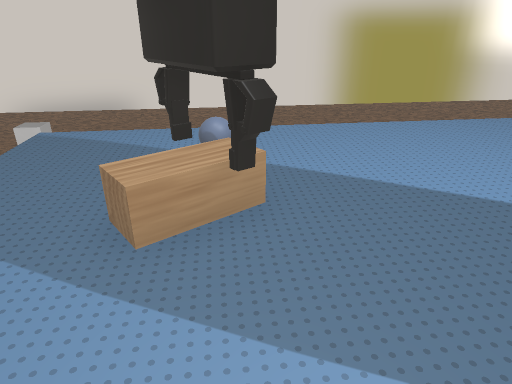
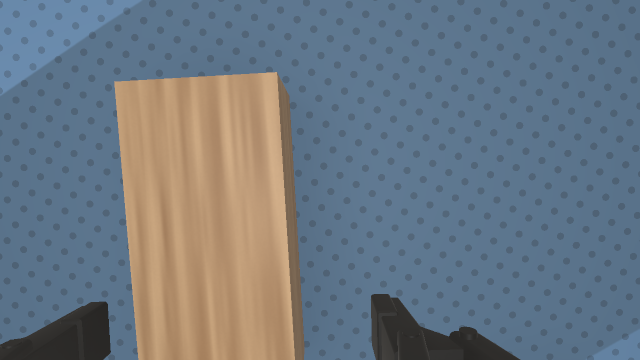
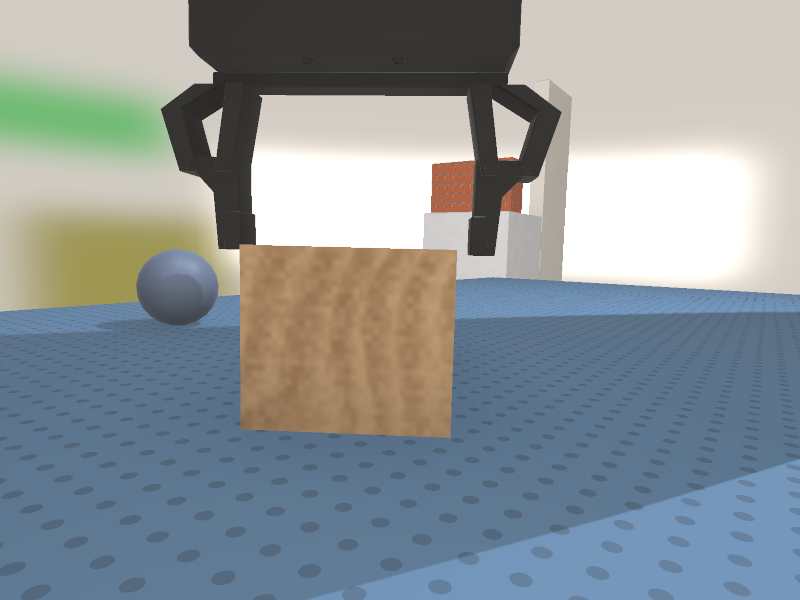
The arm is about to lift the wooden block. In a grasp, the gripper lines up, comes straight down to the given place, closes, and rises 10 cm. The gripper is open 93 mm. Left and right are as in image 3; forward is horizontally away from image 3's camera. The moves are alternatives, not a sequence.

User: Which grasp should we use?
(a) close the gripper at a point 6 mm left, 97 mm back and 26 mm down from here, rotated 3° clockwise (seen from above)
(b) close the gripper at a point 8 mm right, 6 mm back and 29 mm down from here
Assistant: (b)

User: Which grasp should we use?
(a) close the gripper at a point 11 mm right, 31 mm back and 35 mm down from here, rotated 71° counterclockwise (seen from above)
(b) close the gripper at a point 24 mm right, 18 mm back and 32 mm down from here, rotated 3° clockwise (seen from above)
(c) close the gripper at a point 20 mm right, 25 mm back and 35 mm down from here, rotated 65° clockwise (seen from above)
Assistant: (b)

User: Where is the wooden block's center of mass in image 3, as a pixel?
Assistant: [370, 313]

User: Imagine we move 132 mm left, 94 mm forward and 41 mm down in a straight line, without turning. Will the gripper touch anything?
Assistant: Yes.

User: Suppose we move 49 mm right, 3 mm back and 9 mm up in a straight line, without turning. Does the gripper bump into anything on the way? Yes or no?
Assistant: No

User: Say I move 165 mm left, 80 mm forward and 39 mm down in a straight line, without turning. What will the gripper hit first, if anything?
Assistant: The wooden block

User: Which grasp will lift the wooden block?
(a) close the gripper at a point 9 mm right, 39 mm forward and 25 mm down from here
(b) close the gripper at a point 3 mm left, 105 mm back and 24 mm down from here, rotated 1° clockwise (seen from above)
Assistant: (a)

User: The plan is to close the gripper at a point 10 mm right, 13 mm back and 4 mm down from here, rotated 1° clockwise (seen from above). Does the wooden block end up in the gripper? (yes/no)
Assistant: yes

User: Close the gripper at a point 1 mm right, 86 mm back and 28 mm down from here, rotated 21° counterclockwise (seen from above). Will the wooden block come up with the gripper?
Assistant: No.

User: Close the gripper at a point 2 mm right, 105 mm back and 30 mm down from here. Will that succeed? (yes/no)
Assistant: no
